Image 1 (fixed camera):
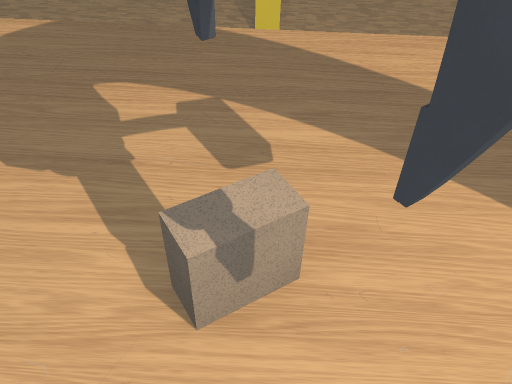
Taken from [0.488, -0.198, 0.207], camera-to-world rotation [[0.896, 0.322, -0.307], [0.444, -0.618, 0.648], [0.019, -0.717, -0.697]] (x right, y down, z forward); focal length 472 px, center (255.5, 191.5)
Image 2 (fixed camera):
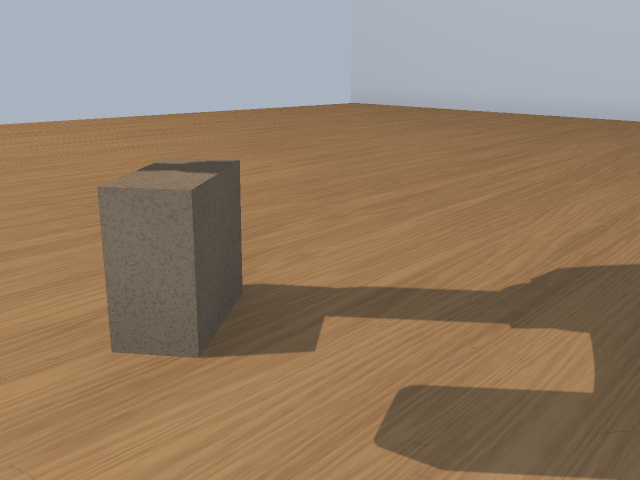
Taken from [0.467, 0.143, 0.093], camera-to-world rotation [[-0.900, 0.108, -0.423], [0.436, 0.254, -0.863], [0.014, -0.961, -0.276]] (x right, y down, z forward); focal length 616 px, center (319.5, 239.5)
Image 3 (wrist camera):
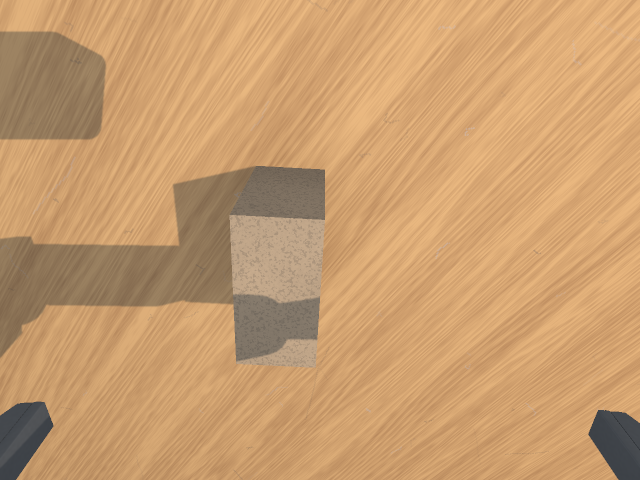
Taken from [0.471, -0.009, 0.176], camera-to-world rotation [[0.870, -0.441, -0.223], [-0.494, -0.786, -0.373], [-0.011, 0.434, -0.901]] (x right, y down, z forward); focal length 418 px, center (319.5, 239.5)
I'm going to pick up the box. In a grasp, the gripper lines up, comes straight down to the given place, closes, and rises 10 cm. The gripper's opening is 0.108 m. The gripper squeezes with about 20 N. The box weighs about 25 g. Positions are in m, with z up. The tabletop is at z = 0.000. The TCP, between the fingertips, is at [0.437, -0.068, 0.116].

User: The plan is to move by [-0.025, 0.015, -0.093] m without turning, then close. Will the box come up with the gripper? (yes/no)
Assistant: yes

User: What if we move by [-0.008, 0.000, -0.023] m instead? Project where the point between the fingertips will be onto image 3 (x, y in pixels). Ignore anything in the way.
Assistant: [294, 352]

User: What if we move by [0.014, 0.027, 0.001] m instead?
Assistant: [312, 289]

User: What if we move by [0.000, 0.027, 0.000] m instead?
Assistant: [243, 319]

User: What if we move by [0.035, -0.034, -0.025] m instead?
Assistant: [497, 374]
